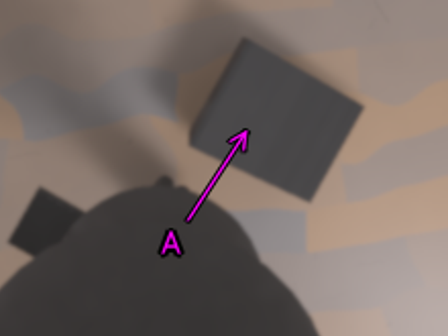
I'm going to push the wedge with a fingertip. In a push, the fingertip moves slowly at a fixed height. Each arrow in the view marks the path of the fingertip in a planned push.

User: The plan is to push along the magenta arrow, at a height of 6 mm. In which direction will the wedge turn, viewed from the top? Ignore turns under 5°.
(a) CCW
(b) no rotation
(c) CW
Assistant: b

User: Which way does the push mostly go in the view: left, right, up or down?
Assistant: up

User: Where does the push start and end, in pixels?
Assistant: From (188, 220) to (245, 132)
